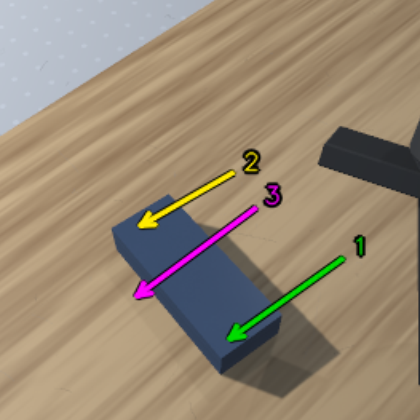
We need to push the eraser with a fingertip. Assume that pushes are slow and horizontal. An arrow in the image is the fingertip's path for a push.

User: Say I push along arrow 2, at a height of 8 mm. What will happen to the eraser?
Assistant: It slides, and turns counterclockwise by about 20° (seen from above).
